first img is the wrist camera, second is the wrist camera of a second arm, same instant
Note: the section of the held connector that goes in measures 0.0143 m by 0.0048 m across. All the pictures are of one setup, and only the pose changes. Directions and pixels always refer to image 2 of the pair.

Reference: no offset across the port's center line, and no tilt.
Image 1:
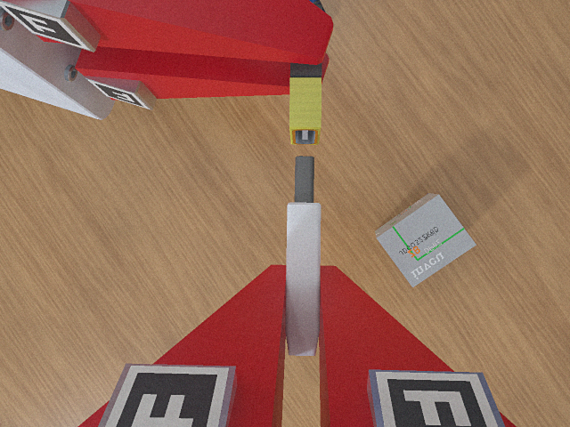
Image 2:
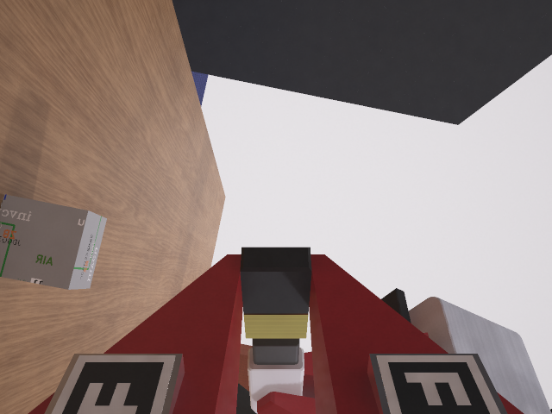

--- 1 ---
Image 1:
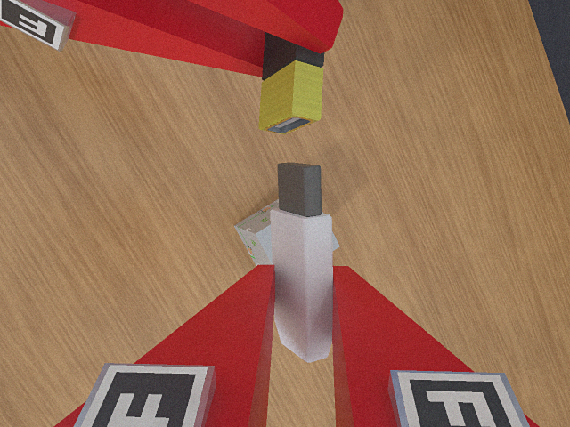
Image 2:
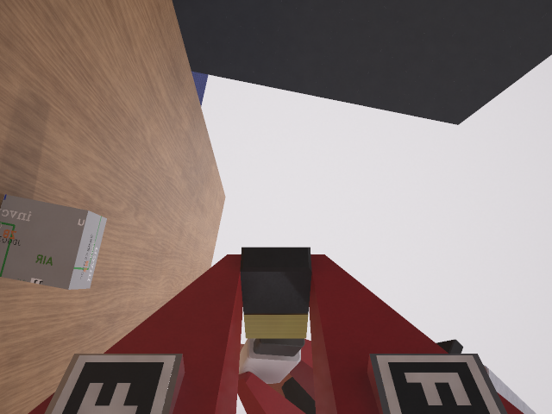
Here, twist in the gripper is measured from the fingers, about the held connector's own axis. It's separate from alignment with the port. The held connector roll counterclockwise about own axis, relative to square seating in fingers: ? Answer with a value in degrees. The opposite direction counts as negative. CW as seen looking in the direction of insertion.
-32
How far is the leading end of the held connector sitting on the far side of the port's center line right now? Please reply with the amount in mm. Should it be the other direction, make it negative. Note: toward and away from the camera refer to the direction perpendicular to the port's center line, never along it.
2.4
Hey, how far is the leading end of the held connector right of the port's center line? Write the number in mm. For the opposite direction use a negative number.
2.0
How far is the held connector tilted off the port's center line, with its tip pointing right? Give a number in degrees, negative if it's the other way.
12
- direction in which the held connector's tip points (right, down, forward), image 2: [0.21, -0.52, -0.83]
